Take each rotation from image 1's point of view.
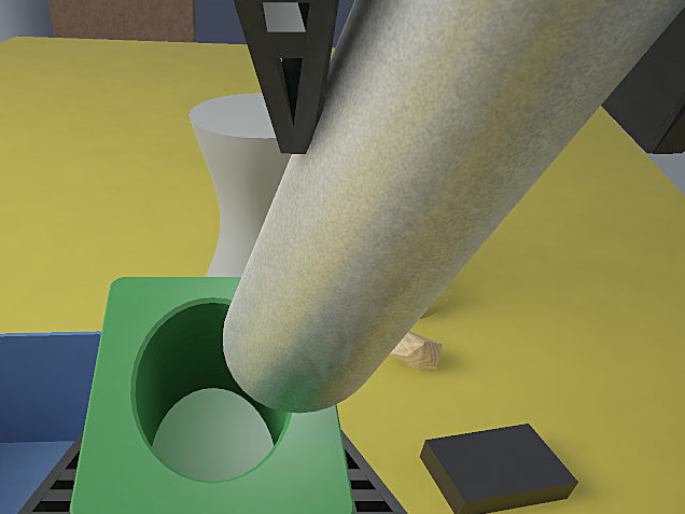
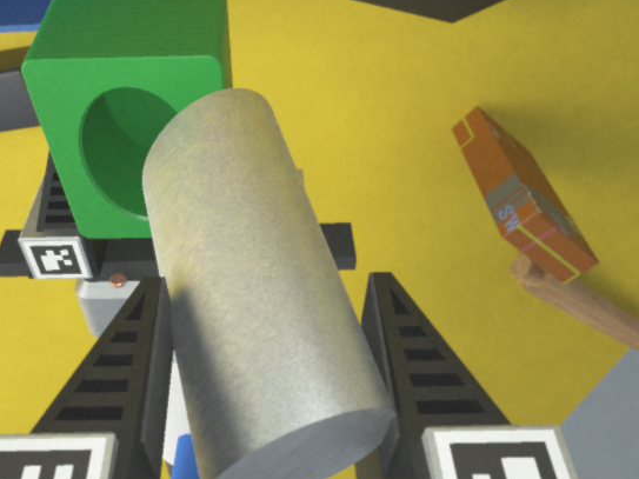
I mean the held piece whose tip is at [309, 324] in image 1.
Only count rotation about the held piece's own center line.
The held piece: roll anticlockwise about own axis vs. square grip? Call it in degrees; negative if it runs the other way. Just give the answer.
-32
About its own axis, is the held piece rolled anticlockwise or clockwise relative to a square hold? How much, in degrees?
32° clockwise
